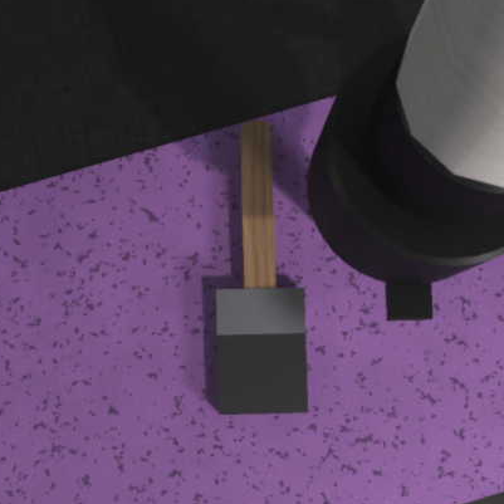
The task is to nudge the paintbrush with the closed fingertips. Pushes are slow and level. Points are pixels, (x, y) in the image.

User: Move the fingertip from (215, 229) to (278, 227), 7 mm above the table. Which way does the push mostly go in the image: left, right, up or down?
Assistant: right

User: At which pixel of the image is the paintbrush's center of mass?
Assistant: (259, 296)

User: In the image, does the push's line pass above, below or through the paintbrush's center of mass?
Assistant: Above it

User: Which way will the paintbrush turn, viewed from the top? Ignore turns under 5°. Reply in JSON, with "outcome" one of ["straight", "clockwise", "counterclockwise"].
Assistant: {"outcome": "clockwise"}
